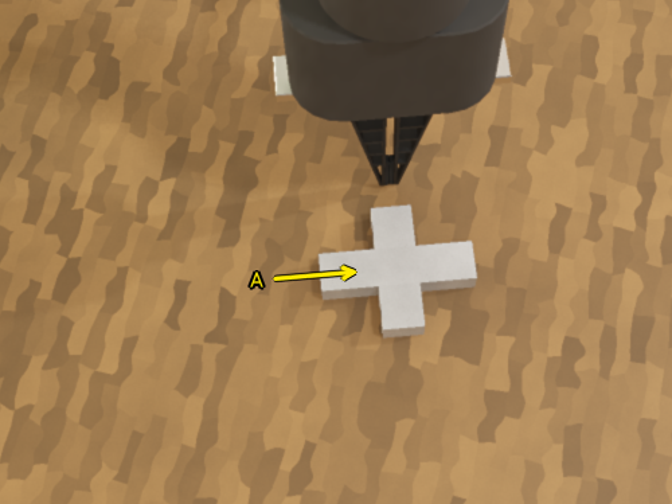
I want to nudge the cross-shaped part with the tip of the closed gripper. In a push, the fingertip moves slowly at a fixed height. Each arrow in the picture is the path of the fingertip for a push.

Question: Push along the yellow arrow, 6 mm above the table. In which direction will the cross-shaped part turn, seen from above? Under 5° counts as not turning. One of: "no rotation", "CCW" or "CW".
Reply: no rotation
